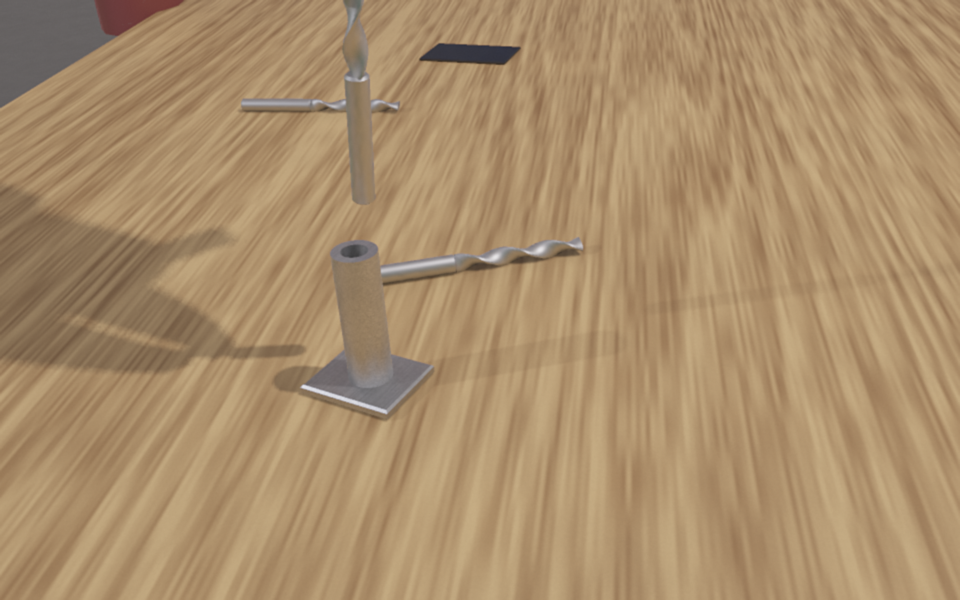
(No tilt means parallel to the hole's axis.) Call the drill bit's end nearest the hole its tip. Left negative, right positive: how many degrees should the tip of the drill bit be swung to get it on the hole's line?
3.3°

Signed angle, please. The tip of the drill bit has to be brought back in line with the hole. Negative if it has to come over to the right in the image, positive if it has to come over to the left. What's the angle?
-3.3°

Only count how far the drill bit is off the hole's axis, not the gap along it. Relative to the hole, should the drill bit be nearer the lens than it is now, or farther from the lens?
Nearer

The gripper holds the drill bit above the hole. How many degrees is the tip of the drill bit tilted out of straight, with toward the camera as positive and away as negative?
-7.4°

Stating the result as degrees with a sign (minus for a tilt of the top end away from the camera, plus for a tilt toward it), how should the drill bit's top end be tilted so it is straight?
-7.4°

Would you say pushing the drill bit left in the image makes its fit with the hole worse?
No

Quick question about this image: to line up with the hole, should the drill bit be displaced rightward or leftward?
It should be displaced leftward.

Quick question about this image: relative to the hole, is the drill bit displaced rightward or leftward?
It's displaced rightward.
